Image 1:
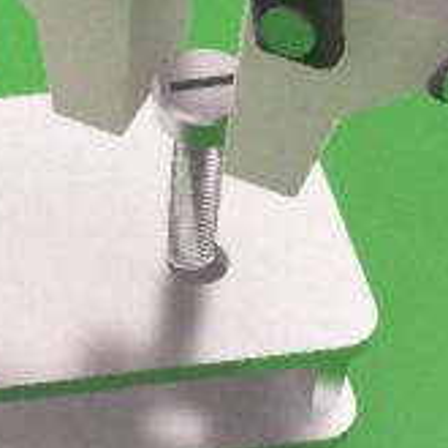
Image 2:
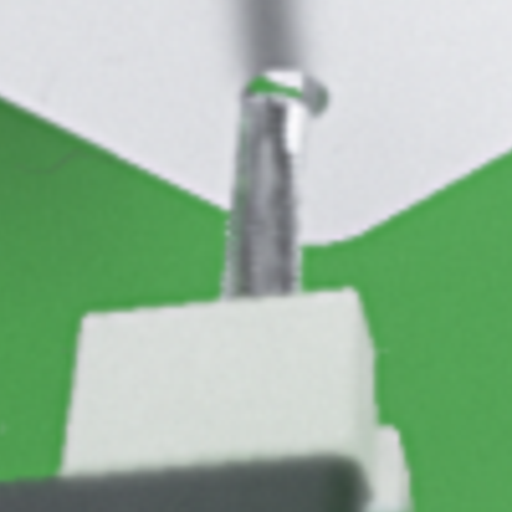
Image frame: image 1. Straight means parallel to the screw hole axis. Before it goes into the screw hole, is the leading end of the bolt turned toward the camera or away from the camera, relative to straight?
away
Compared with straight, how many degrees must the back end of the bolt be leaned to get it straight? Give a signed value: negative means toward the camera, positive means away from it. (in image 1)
+4°
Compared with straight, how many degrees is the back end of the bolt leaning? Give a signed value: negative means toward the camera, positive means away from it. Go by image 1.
-4°
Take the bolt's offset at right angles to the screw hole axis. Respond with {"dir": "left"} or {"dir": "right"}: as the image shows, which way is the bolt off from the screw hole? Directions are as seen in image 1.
{"dir": "left"}
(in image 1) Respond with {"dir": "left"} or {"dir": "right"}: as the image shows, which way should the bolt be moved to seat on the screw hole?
{"dir": "right"}
